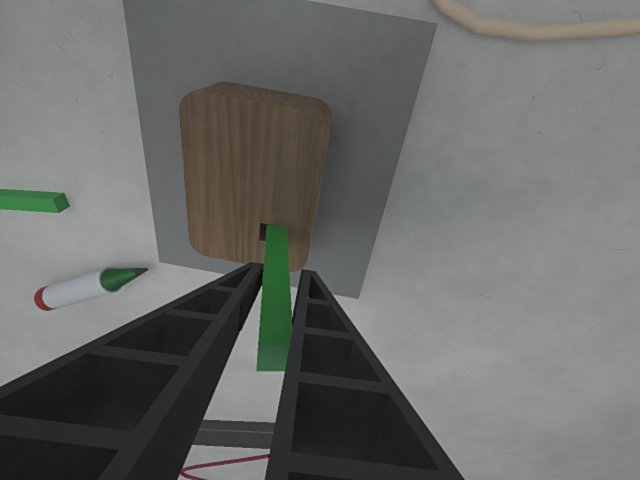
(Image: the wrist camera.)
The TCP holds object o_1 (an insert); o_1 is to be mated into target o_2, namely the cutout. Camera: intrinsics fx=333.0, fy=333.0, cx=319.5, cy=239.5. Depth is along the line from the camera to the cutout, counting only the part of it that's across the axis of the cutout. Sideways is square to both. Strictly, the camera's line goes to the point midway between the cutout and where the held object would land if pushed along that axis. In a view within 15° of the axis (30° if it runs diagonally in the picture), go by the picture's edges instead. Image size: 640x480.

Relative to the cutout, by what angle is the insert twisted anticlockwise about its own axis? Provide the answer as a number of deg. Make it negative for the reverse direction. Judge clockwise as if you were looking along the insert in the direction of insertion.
1

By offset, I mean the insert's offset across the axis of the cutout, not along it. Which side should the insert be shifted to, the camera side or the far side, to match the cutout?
The far side, 2.7 mm.

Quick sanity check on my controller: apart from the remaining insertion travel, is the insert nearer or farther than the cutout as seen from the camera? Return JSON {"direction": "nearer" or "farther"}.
{"direction": "nearer"}

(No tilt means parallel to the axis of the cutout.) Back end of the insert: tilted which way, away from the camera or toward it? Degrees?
Toward the camera, 10°

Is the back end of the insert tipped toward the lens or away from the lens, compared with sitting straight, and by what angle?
Toward the lens, 10°

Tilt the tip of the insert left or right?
Right

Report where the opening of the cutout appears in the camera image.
(269, 233)

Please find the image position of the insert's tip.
(276, 234)

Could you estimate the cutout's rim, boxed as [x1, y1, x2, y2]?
[259, 222, 280, 243]

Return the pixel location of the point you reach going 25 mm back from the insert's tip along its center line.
(275, 262)

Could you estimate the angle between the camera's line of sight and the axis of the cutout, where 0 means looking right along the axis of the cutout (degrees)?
34

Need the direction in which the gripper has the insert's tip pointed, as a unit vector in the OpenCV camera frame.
[-0.11, -0.45, 0.89]

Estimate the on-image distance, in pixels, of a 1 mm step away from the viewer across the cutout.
1.8

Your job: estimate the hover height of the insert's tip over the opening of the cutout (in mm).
2.7

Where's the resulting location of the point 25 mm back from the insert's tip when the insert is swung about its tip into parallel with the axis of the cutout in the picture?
(262, 267)

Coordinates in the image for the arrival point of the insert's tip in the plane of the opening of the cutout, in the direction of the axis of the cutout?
(277, 231)

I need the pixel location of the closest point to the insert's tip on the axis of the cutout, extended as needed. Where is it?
(268, 236)
